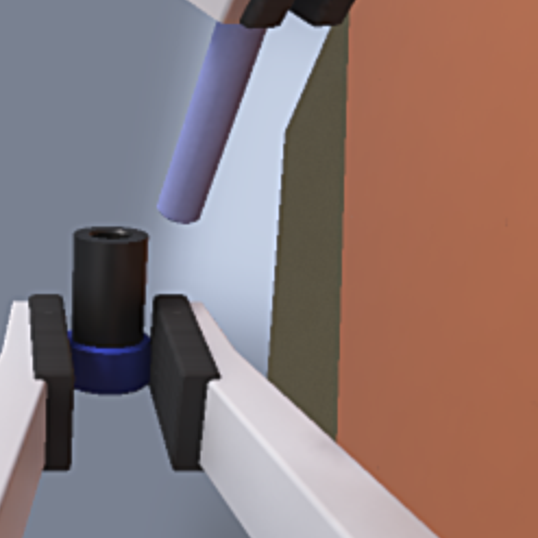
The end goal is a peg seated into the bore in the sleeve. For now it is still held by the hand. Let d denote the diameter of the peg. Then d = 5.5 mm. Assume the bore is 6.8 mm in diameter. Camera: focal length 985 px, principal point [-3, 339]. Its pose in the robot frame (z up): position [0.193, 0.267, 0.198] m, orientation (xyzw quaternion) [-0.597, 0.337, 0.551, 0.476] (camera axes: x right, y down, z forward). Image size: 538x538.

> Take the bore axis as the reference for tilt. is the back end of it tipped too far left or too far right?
right
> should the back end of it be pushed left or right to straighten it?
left
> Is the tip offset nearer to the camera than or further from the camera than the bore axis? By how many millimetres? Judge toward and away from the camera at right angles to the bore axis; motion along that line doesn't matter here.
47 mm nearer
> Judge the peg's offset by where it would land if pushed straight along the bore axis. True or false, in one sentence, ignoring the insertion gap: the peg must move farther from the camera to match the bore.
True, it must move farther from the camera.
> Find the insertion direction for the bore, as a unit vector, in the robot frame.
[-0.99, 0.00, -0.17]
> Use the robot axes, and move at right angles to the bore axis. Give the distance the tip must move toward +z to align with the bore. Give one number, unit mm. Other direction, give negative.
8
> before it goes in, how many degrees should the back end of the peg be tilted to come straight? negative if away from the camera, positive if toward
-16°
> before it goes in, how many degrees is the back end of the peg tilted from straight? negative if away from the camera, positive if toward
+16°
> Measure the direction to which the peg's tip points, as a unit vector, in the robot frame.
[-0.96, 0.27, 0.06]
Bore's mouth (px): [110, 234]
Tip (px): [177, 214]
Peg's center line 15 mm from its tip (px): [215, 102]
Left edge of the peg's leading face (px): [159, 210]
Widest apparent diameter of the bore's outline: 39 px
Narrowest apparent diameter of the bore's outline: 9 px
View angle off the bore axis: 77 degrees
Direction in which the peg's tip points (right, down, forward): [-0.19, 0.79, 0.58]
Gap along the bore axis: 13 mm
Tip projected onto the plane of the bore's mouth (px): [171, 316]
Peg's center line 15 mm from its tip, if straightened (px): [184, 91]
